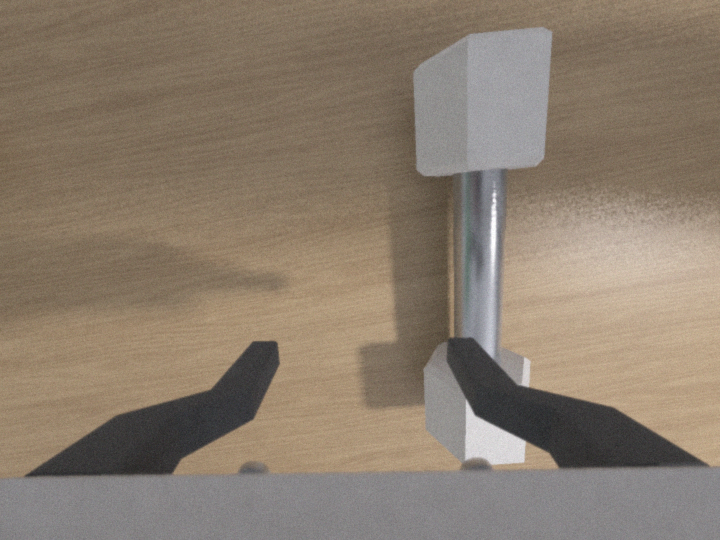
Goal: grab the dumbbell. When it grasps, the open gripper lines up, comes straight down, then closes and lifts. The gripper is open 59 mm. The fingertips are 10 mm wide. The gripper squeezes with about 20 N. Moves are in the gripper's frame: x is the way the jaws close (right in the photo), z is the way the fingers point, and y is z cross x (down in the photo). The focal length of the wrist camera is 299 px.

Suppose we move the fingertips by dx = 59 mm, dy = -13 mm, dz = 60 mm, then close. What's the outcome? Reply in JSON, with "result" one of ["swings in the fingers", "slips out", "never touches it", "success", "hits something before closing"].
{"result": "success"}

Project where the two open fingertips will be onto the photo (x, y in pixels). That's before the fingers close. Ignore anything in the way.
(417, 272) and (527, 270)

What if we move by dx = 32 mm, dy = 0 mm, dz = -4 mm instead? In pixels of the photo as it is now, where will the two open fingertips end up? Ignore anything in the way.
(370, 358) and (545, 355)

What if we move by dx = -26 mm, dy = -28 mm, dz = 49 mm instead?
(247, 250) and (368, 248)

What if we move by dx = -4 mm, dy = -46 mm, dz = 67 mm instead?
(297, 210) and (408, 208)

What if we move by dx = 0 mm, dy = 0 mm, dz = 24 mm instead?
(294, 324) and (432, 322)

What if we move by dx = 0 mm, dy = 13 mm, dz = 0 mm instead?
(282, 385) and (445, 382)

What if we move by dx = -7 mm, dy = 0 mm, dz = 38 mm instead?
(286, 312) and (410, 310)

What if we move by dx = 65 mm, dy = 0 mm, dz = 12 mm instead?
(453, 334) and (605, 331)
